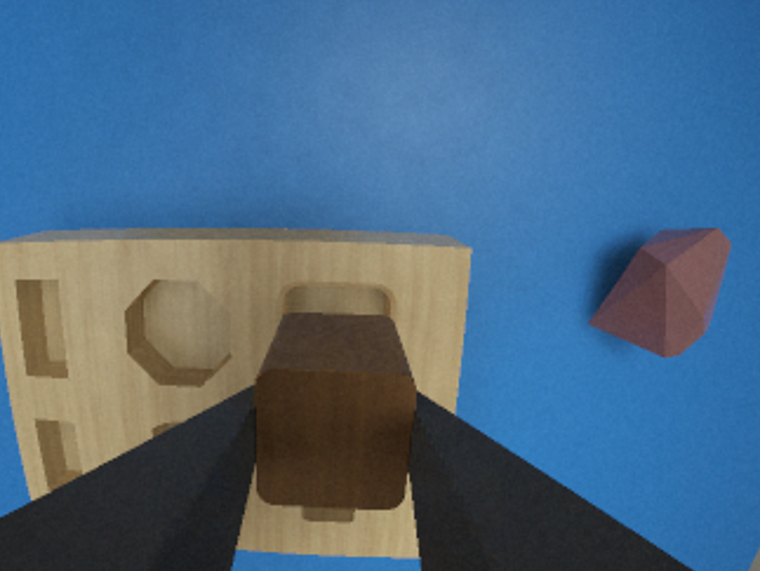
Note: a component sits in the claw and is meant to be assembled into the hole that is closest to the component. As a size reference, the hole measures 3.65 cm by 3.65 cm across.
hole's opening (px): (335, 340)
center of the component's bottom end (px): (336, 368)
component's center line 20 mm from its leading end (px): (335, 395)
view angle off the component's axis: 20 degrees
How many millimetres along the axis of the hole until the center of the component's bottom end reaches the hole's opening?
Unclear at this size: about 18 to 37 mm. A closer look would settle it.
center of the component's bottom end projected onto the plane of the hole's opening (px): (337, 336)
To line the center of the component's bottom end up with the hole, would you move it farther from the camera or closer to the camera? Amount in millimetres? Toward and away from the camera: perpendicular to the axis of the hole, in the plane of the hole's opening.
2 mm farther
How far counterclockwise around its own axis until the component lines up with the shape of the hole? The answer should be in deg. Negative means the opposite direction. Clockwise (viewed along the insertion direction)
0
